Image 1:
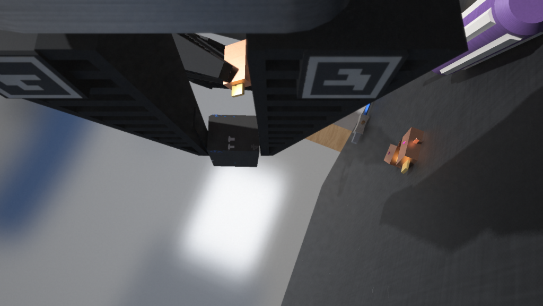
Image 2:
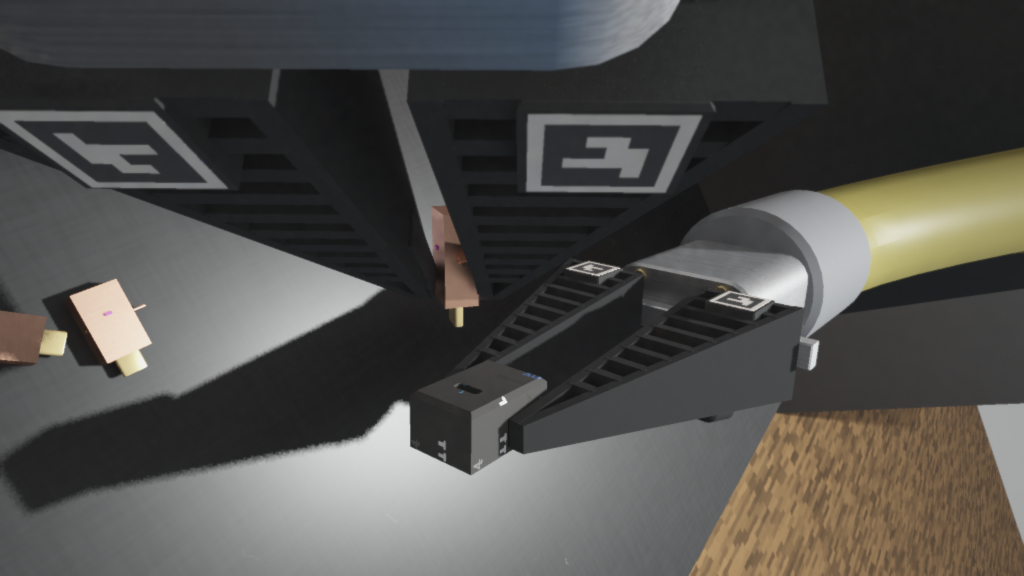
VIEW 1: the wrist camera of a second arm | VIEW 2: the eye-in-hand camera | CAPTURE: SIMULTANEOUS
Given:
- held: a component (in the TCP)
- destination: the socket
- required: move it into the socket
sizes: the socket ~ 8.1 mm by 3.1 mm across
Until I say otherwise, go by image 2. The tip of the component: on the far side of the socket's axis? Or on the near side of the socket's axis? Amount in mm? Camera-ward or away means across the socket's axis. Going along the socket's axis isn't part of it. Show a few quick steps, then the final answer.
Image 2: leading end at [455, 322], socket at [468, 388]
Image 1: leading end at [237, 95], socket at [236, 128]
Let g be the gap along the axis, d the offset away from image 2's camera, and s the offset to the right in image 2
s ≈ -3.2 mm
In image 2 it looks 16.1 mm out along the axis: 0.91 g + 0.41 d = 16.1
In image 1 it looks 0.2 mm across the axis (right is positive): 0.65 d - 0.76 s = 0.2
Solving: g = 19.2 mm, d = -3.4 mm
Final answer: Near side, 3.4 mm
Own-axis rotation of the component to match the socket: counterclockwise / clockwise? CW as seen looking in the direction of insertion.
Counterclockwise
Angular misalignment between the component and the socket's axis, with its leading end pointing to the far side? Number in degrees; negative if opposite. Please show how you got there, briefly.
If it were straight, the component would be seen about 72° from end-on
It's seen about 71° from end-on
Its rear end leans 72 - 71 = 1° to the near side, so its leading end points to the far side
Final answer: 1
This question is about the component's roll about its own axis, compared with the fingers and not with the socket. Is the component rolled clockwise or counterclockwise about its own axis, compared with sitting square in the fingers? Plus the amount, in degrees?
Counterclockwise, 20 degrees
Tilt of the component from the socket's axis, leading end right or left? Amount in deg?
Right, 1 degree
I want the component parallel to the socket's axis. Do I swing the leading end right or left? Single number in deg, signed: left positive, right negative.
1
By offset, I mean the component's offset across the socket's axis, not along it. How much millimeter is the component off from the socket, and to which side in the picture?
3.2 mm to the left
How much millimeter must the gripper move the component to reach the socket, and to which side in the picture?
3.2 mm to the right
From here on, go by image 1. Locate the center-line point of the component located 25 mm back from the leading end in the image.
[239, 51]
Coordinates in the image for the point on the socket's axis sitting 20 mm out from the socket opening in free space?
[237, 90]
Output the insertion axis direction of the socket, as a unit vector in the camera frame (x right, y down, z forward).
[0.00, 0.97, -0.25]
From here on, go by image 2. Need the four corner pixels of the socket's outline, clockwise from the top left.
[452, 386], [460, 382], [483, 390], [475, 394]
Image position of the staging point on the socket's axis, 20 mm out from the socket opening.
[468, 315]
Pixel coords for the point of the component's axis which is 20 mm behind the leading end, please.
[454, 242]
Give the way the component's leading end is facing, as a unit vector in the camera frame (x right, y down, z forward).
[-0.01, 0.96, 0.28]
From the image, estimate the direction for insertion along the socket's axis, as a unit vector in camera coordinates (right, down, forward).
[-0.03, 0.96, 0.26]
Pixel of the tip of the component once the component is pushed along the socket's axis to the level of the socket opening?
[455, 394]
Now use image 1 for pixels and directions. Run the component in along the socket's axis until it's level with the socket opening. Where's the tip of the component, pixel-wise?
[236, 131]
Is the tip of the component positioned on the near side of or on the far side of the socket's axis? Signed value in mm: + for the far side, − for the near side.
4.7
